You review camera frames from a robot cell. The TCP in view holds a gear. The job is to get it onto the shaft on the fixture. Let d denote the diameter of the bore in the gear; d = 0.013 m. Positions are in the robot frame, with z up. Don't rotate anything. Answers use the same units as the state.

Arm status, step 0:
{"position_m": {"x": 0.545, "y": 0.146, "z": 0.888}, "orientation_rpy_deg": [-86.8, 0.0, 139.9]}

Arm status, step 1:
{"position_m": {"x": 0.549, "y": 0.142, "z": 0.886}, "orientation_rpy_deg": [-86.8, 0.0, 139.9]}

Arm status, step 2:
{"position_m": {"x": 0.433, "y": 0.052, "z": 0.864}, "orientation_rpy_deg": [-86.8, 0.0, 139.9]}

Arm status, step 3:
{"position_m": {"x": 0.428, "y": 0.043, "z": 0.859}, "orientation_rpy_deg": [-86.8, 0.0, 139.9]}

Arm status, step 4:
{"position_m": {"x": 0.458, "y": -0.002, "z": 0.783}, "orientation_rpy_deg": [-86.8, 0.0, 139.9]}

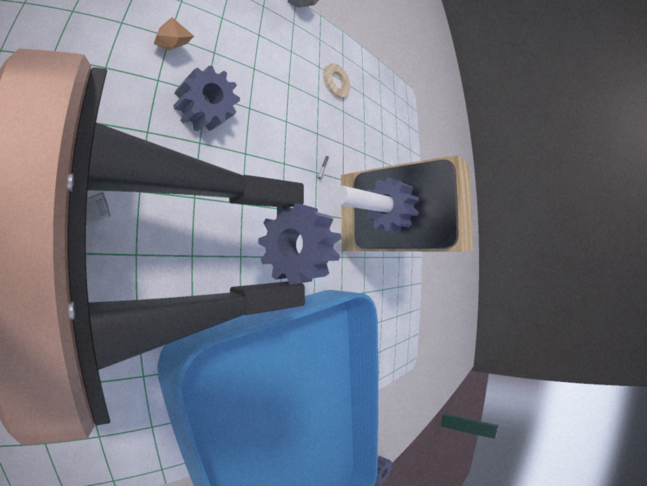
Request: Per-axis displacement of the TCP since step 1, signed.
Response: {"x": -0.091, "y": -0.144, "z": -0.103}

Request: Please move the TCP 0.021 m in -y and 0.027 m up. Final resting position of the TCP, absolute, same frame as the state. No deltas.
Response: {"x": 0.458, "y": -0.023, "z": 0.810}

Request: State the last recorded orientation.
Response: [-86.8, 0.0, 139.9]
